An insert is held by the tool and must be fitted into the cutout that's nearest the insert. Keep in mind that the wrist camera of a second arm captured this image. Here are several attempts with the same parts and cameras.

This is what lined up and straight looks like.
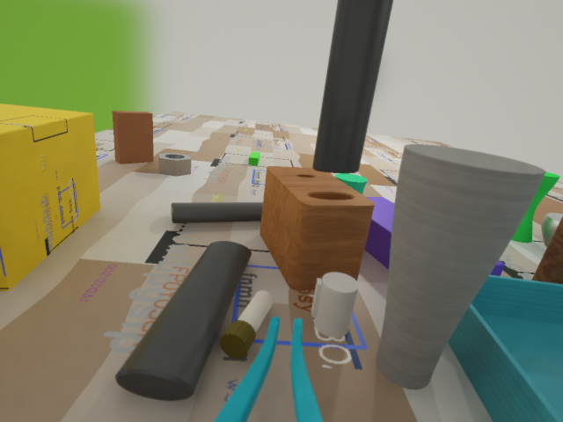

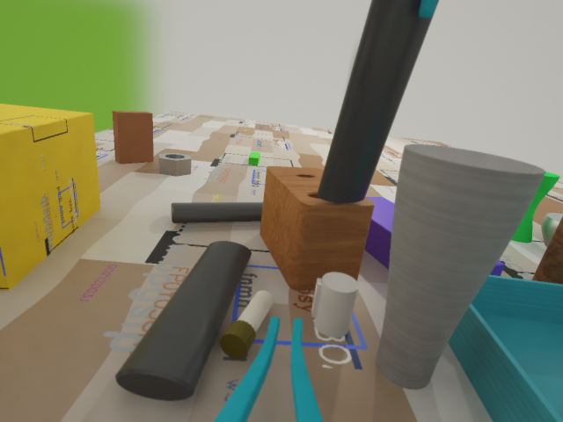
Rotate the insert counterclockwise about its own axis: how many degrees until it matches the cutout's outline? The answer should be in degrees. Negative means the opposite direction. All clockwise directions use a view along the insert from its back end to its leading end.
1
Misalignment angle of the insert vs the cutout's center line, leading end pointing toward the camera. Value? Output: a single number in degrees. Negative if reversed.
-12
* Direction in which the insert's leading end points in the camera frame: [-0.18, 0.82, 0.54]

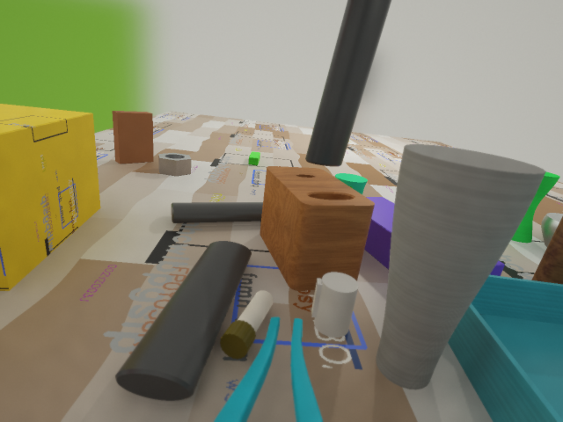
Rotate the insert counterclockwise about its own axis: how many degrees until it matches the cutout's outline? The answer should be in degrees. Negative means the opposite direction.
-23
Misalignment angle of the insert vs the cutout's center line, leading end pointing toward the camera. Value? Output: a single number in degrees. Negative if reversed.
3
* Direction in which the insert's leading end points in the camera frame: [-0.24, 0.92, 0.31]

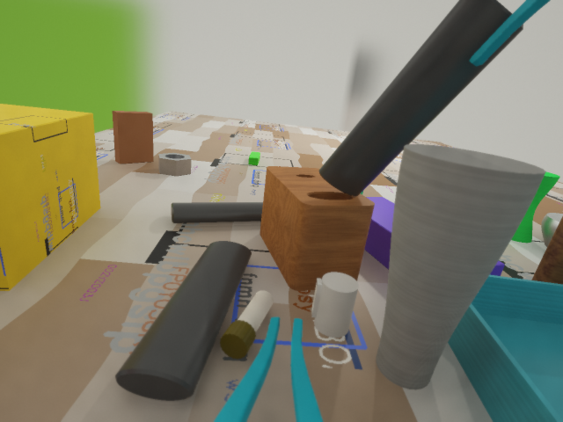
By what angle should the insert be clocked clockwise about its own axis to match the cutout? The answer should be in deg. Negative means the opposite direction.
-20
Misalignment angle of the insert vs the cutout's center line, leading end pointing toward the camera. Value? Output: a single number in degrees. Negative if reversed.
-17
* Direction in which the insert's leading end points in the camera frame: [-0.50, 0.62, 0.60]
